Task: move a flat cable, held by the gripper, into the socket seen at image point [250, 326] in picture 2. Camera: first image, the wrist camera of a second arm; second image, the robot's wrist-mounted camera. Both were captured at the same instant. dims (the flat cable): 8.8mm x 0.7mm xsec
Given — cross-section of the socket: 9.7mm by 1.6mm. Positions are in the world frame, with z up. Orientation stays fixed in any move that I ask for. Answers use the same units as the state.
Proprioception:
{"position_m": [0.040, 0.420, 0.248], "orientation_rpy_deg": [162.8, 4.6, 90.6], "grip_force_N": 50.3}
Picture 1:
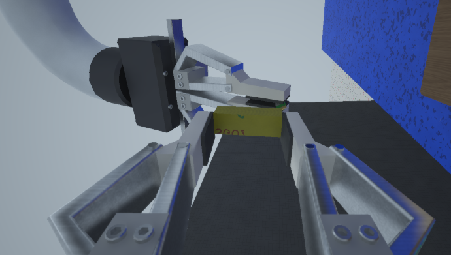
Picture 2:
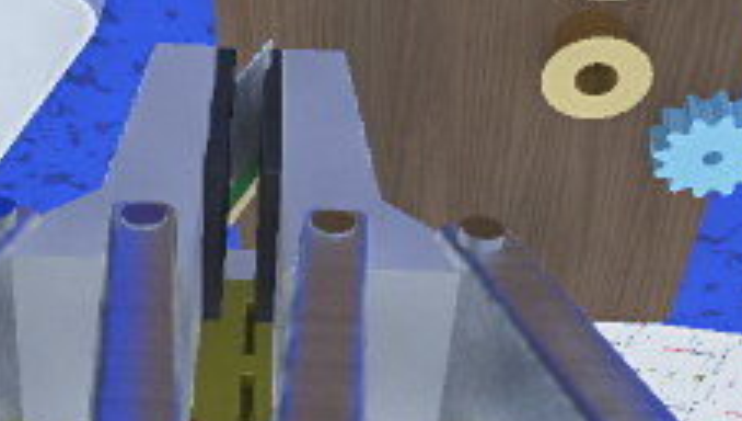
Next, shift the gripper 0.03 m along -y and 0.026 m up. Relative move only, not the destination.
[0.000, -0.030, 0.026]
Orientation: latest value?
[162.8, 4.6, 90.6]
